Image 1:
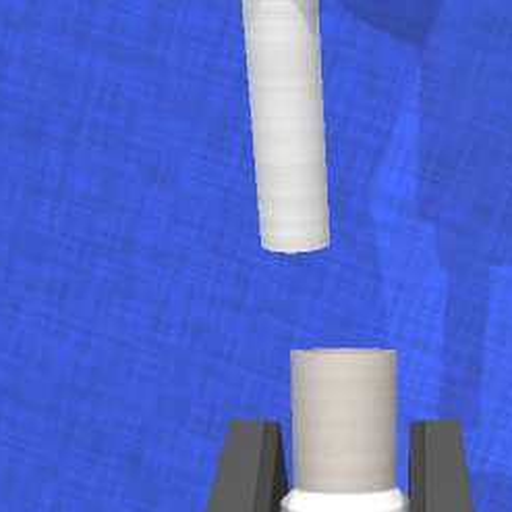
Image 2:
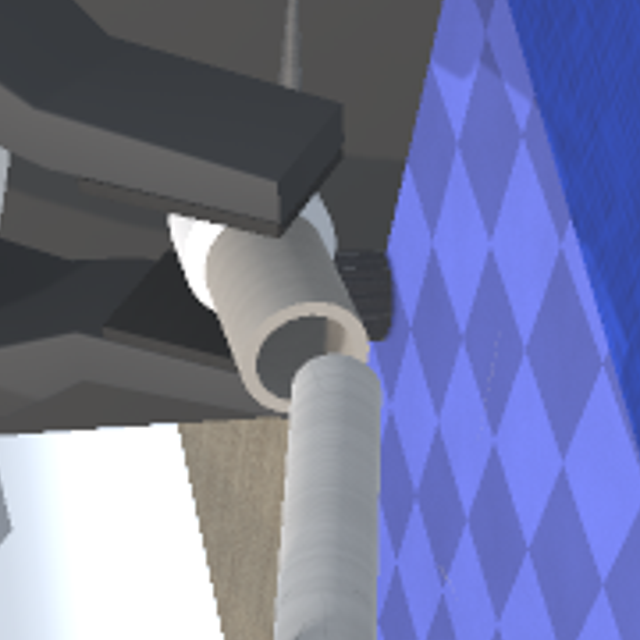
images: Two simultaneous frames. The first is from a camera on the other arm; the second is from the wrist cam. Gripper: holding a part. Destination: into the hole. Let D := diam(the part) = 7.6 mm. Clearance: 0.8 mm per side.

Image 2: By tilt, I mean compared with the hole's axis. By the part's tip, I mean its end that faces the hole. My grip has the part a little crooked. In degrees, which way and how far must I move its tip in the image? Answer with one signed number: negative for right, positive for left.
16.0°
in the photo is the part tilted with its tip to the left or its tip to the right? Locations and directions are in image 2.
right
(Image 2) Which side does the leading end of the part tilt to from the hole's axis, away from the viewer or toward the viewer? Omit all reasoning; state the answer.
Away
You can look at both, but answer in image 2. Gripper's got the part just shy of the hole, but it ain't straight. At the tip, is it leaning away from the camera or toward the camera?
Away
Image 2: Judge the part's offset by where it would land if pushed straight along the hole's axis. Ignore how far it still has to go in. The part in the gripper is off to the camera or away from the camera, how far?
To the camera, 5.0 mm.
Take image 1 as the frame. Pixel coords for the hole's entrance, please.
(343, 351)
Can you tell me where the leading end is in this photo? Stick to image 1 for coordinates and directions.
(295, 243)
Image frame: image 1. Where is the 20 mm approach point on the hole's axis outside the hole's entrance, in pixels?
(341, 166)
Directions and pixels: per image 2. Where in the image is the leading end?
(336, 391)
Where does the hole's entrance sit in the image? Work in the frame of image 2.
(305, 359)
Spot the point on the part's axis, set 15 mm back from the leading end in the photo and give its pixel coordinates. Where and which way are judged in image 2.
(331, 509)
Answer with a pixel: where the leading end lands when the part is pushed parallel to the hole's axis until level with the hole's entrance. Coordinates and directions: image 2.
(301, 311)
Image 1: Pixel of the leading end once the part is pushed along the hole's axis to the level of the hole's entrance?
(297, 351)
